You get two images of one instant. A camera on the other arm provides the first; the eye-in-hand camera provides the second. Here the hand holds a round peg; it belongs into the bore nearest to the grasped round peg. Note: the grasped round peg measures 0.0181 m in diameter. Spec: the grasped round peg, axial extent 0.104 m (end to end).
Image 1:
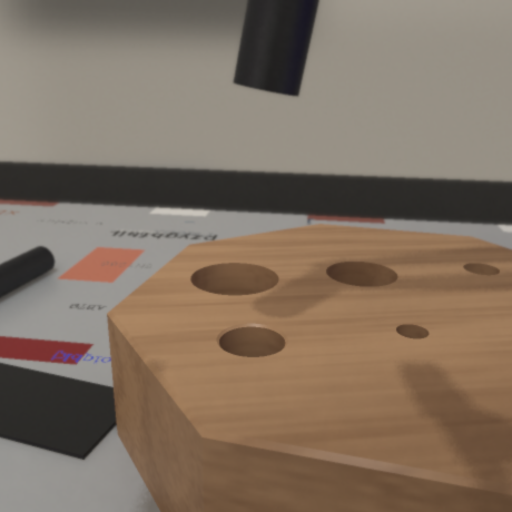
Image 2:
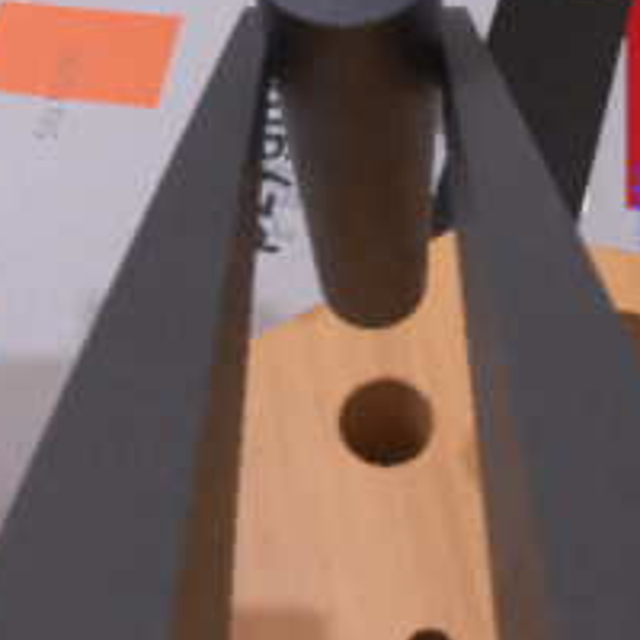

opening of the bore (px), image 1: (252, 339)
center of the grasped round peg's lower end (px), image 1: (265, 89)
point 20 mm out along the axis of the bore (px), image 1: (253, 281)
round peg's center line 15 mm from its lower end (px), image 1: (277, 29)
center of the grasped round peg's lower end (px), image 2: (373, 278)
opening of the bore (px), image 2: (386, 421)
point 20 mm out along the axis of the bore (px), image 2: (384, 388)
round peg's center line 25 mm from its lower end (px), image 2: (369, 229)
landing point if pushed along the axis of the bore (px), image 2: (383, 432)
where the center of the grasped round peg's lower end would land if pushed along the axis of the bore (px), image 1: (260, 340)

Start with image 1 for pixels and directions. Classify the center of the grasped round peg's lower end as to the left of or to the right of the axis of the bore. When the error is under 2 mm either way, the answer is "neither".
right

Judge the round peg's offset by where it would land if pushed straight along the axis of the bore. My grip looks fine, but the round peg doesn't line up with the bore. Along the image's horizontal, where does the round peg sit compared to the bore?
To the right of it.

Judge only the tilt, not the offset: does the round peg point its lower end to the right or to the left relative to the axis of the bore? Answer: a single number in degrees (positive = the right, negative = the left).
-10

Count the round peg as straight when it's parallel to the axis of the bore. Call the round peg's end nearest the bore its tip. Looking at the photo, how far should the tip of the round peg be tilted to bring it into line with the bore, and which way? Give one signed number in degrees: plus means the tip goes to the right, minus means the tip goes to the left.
10°

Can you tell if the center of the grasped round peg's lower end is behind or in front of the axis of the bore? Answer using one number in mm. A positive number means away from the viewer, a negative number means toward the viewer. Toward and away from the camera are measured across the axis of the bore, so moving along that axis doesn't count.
-0.7
